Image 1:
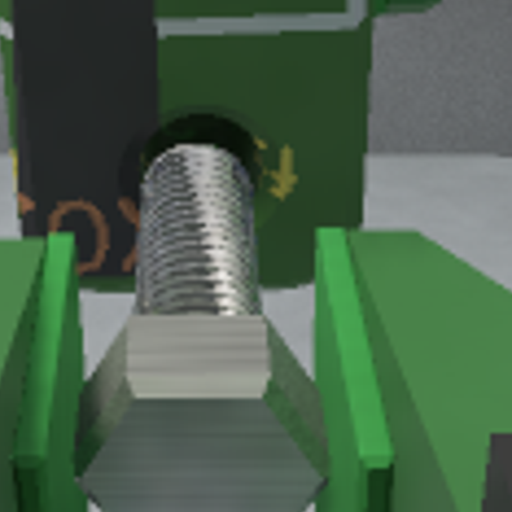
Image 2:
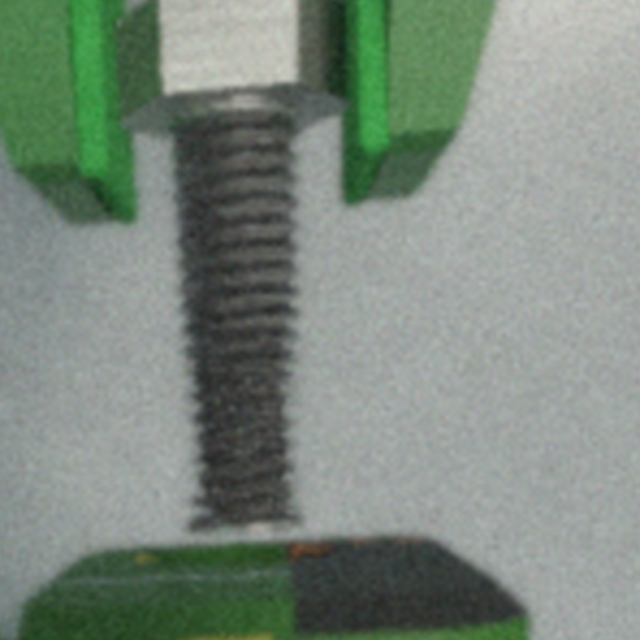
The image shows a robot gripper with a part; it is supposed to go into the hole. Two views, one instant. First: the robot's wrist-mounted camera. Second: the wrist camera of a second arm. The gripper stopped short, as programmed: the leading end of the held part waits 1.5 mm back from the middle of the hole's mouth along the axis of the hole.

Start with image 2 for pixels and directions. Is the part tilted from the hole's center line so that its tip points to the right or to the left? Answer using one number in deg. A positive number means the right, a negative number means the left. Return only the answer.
0
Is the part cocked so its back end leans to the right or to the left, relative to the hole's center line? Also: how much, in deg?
0 degrees
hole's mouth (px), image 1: (201, 178)
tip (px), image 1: (195, 188)
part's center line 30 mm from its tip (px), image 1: (200, 475)
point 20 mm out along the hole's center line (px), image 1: (206, 341)
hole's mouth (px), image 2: (240, 554)
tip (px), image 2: (245, 529)
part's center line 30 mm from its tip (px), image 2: (229, 12)
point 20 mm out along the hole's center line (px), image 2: (228, 221)
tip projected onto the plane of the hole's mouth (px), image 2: (246, 553)
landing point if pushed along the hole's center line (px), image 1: (195, 178)
